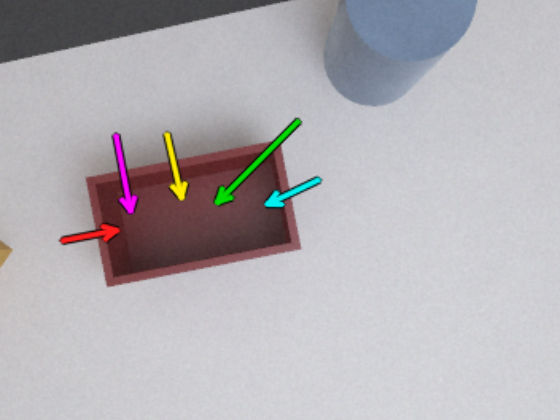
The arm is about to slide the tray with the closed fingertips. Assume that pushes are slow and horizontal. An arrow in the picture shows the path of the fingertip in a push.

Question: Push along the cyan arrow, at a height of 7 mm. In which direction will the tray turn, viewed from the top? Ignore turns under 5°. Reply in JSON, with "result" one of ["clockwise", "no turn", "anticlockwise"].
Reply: {"result": "no turn"}
